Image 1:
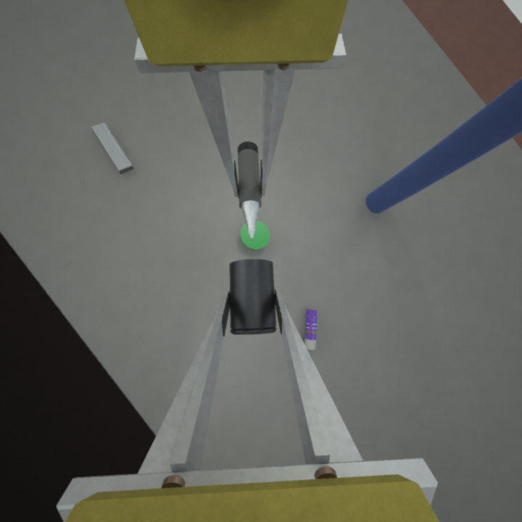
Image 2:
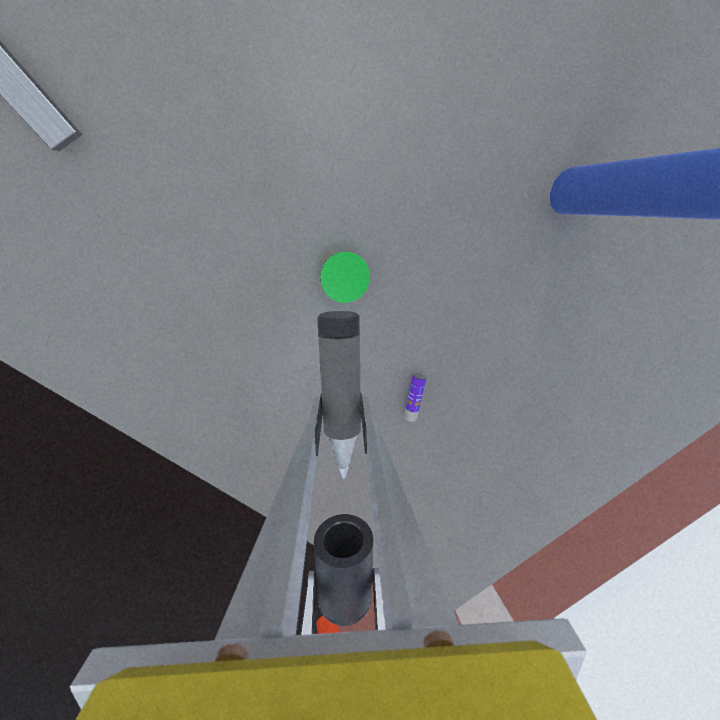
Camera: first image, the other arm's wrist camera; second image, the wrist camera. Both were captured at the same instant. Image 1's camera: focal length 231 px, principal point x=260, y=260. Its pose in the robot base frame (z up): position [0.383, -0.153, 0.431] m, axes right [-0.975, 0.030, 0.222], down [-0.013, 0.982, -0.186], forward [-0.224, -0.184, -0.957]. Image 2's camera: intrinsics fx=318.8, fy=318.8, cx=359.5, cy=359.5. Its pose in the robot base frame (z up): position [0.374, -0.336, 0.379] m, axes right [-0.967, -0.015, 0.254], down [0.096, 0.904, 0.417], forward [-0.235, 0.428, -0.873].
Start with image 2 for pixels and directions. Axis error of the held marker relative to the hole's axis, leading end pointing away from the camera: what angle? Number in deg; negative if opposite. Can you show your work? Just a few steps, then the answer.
Leading end at x=343, y=477
50 mm back along its center line: x=341, y=392
If it were straight, that would be at x=342, y=394
The difference has a component of 2.5 px away from the camera
At about 1.0 px/mm, that's 2.5 / 1.0 = 2.5 mm
Its tail end leans asin(2.5 / 50) = 3° that way, so its leading end points towards the camera
So: -3
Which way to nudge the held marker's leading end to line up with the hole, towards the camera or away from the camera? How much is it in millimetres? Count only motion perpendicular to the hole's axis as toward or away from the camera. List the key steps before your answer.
Image 2: leading end at x=343, y=477, hole at x=343, y=538
Image 1: leading end at x=251, y=238, hole at x=251, y=264
Let g be the gap along the axis, d the offset away from image 2's camera, and s the offset to the right in image 2
s ≈ 0.9 mm
In image 2 it looks 28.7 mm out along the axis: 0.62 g + 0.79 d = 28.7
In image 1 it looks 21.0 mm out along the axis: 0.98 g - 0.22 d = 21.0
Solving: g = 25.2 mm, d = 16.6 mm
So: Towards, 16.6 mm
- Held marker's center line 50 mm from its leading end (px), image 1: x=249, y=184
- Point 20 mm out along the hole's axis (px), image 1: x=250, y=237
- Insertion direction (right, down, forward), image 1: [0.04, 0.97, -0.23]
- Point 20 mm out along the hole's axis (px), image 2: x=342, y=510
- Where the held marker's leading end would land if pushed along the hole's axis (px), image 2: x=344, y=512
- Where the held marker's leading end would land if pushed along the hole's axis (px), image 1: x=252, y=268
